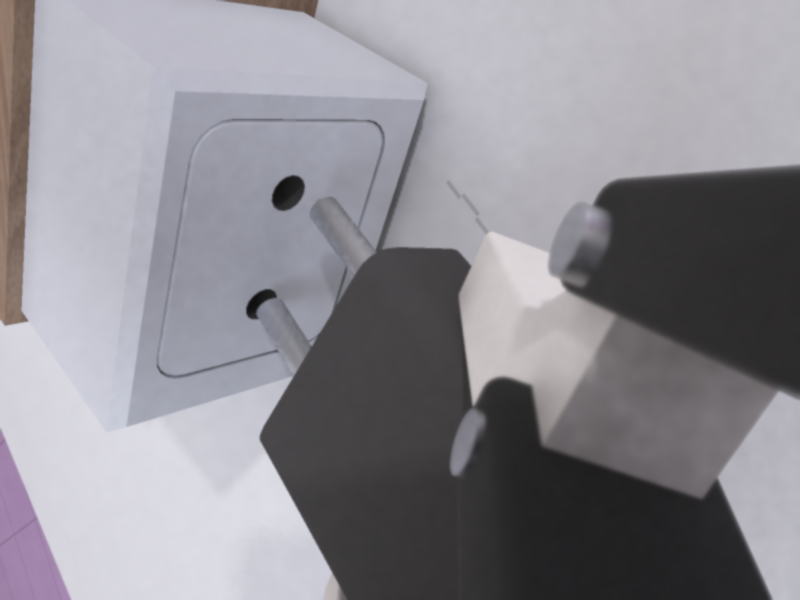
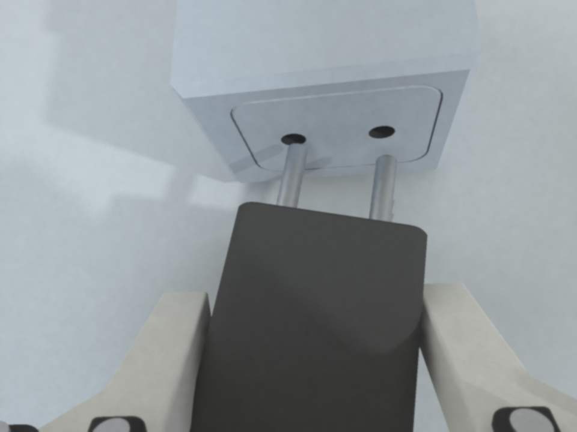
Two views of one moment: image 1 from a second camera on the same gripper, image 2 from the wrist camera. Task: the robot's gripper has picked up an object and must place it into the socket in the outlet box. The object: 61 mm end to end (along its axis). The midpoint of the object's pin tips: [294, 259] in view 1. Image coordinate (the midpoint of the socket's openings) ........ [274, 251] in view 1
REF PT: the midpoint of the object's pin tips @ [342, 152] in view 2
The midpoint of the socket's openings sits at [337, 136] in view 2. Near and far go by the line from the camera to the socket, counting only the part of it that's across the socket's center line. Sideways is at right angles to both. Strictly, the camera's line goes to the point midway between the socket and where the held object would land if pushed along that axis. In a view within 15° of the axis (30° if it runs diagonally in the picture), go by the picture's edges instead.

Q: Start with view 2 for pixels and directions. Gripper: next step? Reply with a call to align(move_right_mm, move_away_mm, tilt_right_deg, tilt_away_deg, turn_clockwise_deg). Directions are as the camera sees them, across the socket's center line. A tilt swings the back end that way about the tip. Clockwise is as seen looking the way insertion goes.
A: align(-0.9, -0.5, 10, 5, -6)
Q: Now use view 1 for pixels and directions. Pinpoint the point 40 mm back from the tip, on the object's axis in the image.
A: [450, 488]
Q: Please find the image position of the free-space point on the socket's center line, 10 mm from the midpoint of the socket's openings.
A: [315, 287]
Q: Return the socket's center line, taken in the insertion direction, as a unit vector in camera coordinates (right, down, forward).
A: [-0.66, -0.54, 0.52]
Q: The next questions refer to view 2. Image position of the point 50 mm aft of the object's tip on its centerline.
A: [302, 399]
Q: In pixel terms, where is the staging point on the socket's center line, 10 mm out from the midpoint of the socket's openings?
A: [339, 178]
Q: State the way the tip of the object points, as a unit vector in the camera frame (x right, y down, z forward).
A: [0.18, -0.91, 0.38]
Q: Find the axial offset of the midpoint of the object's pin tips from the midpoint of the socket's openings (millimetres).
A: 3.8 mm
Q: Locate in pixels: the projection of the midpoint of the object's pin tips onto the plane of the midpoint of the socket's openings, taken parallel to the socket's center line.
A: [341, 136]
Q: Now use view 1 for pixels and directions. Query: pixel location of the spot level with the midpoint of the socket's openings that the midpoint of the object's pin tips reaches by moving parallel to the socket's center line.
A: [278, 245]
